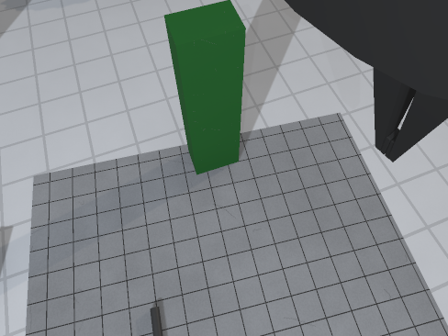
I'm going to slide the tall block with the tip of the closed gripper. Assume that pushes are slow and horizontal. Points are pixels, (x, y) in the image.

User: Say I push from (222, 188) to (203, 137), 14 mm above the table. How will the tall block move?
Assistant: It slides, and turns clockwise by about 50° (seen from above).
